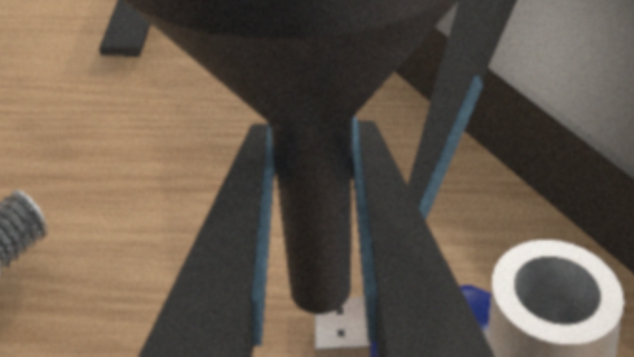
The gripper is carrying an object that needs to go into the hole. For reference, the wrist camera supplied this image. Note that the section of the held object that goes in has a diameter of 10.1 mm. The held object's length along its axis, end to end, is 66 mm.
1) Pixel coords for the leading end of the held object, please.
(320, 288)

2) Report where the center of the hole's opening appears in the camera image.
(557, 289)

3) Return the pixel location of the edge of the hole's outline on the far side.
(554, 255)

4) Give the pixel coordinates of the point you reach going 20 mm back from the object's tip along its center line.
(314, 172)

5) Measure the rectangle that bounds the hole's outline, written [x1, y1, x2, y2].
[513, 255, 601, 325]

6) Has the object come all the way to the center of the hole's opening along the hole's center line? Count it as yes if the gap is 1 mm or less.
Yes

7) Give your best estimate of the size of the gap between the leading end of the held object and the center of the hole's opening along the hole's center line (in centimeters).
0.09 cm

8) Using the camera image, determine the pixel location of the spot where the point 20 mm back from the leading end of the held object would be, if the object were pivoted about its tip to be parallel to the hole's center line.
(319, 167)

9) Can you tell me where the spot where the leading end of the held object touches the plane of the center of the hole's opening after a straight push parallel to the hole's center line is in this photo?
(320, 293)

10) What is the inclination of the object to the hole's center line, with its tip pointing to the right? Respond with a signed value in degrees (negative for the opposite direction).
1.4

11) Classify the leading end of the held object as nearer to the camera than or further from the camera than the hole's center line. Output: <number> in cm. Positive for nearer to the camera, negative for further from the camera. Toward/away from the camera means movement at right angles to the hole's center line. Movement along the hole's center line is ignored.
0.46

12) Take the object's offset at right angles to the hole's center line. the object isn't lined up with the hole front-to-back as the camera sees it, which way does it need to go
back, away from the camera

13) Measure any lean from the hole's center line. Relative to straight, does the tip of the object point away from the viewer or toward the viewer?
away

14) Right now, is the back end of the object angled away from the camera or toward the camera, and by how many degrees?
Toward the camera, 2.7 degrees

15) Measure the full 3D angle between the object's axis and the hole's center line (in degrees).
3.0°
